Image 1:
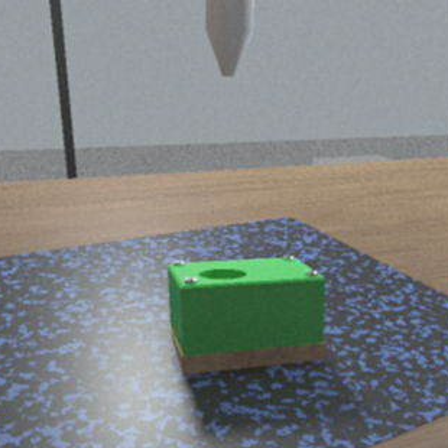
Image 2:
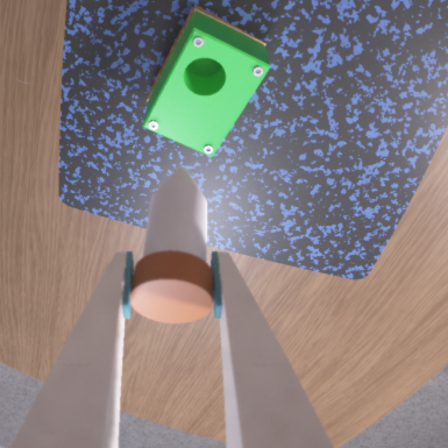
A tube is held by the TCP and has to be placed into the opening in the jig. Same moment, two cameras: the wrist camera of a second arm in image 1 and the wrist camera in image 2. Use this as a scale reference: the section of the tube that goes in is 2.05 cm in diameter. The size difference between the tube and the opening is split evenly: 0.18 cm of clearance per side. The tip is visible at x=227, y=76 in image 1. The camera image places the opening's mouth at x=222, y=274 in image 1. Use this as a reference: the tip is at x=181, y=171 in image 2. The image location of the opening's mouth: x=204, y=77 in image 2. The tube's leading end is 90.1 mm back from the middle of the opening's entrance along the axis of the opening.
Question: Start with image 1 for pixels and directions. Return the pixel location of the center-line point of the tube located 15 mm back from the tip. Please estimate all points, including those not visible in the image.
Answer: x=228, y=39

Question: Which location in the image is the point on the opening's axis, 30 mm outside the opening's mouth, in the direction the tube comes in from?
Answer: x=221, y=212

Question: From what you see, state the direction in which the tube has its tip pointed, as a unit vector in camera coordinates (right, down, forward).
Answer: [-0.06, 0.96, 0.27]

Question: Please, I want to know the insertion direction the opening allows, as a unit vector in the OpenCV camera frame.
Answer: [-0.02, 0.95, 0.31]

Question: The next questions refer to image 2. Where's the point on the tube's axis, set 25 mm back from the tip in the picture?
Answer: x=177, y=218

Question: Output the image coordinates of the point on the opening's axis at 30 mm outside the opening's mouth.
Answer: x=204, y=102

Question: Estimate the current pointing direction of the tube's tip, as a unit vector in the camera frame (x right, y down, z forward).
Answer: [0.06, -0.60, 0.80]

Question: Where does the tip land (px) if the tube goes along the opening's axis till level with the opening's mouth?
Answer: x=189, y=74

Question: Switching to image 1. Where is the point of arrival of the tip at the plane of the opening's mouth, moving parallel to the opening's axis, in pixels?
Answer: x=230, y=277

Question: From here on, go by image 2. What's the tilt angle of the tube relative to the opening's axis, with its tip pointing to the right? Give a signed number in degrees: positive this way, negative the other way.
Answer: 0

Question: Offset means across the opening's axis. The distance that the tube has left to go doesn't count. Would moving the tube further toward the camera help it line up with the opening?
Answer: No

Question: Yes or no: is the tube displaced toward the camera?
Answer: Yes

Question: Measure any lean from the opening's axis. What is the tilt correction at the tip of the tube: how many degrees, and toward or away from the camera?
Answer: 3° away from the camera

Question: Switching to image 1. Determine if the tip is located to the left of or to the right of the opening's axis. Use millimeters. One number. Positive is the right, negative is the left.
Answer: +4.0

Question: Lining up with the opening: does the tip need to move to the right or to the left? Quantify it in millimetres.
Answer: left, 4.0 mm
